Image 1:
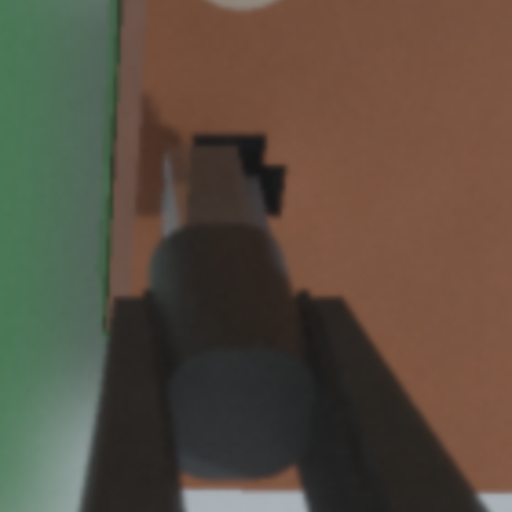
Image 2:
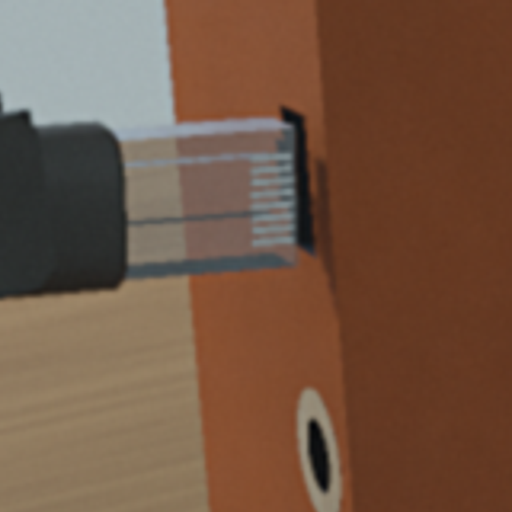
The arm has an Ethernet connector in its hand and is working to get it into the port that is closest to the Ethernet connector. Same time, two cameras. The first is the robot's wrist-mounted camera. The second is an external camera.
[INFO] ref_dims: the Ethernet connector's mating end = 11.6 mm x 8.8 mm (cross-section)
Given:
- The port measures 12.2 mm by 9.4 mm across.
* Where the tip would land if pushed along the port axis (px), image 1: (195, 188)
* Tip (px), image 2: (286, 191)
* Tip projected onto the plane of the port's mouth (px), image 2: (308, 188)
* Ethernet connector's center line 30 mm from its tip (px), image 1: (233, 392)
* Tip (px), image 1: (197, 197)
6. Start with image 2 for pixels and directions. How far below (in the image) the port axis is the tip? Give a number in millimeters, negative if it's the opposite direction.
+0.7
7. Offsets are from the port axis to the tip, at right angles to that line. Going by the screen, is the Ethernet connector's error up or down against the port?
The error is down on the screen.
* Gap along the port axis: 1.9 mm
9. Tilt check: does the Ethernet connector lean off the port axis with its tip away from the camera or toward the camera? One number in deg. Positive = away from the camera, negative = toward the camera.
0
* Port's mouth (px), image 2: (297, 180)
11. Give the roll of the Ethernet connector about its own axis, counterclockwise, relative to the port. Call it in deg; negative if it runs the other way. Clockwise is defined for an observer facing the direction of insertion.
+1
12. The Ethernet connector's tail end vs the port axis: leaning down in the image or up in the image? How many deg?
Up, 4 deg
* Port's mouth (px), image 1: (224, 190)
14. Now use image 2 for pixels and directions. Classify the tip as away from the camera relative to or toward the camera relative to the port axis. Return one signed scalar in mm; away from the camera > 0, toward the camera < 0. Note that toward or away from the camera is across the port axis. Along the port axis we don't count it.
-2.8
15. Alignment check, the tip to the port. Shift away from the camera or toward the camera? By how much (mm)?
Away, 2.8 mm
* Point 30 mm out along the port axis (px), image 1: (266, 361)
